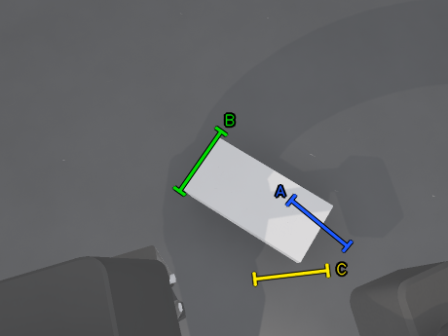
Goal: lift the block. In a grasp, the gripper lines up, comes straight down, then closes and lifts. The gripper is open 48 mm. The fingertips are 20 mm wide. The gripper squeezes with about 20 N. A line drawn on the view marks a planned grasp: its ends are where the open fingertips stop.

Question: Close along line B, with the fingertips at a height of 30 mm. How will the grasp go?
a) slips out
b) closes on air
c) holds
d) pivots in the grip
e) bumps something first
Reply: c
